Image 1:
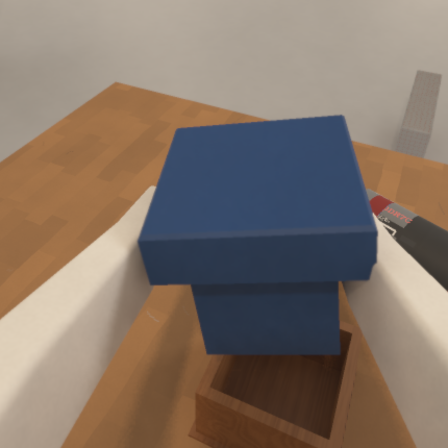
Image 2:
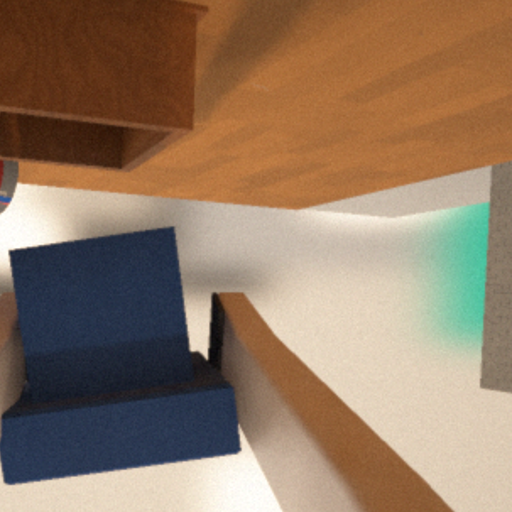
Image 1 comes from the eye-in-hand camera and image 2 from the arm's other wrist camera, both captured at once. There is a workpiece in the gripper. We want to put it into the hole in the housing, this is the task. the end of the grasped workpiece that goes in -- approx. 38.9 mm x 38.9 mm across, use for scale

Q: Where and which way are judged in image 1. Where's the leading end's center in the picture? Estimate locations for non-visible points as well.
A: [271, 302]
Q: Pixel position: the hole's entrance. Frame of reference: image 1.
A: [284, 358]
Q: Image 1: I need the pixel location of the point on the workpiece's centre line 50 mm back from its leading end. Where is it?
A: [256, 176]
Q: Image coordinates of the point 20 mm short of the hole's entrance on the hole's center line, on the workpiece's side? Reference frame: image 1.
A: [290, 323]
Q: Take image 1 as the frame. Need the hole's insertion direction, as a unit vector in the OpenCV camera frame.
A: [-0.01, 0.83, 0.56]
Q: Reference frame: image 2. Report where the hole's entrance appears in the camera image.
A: [71, 144]
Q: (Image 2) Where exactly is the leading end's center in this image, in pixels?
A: [94, 241]
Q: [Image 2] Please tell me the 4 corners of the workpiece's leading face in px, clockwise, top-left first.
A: [7, 249], [174, 226], [162, 235], [33, 254]
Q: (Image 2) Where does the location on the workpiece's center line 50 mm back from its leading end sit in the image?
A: [121, 424]
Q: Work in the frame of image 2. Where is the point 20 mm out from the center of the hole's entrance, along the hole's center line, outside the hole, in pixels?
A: [69, 223]
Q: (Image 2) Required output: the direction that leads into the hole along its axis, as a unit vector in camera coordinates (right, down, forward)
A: [0.03, -1.00, -0.04]
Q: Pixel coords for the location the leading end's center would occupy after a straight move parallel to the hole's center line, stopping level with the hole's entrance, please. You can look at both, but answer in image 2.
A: [97, 150]
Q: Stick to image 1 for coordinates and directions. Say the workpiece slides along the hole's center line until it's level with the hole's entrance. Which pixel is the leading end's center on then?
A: [266, 345]
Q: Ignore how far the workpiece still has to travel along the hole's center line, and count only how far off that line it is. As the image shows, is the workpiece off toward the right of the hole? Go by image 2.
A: Yes
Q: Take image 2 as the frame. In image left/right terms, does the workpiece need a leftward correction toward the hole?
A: Yes
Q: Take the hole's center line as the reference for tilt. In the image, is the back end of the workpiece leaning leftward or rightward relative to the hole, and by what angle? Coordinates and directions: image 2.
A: Rightward, 10°
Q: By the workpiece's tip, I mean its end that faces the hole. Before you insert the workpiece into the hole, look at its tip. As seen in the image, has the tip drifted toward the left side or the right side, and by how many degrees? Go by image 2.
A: The left side, 10 degrees
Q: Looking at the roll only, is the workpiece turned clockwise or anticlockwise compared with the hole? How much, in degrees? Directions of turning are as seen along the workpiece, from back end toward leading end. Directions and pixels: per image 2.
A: anticlockwise, 18 degrees
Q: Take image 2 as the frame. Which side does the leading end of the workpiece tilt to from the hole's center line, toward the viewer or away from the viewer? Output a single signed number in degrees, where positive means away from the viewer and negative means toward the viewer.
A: -3
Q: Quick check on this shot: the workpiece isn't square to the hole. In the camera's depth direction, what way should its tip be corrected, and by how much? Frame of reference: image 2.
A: Away from the camera, 3°
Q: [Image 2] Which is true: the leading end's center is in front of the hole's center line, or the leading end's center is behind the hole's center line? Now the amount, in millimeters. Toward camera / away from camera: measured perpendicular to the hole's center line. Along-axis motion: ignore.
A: behind, 4.0 mm
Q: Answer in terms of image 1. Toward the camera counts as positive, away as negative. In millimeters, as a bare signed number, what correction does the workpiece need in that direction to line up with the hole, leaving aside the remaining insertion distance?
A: 3.5
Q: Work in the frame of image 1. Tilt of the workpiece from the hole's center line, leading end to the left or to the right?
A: right
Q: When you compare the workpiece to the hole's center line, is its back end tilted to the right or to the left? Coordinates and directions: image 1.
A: left
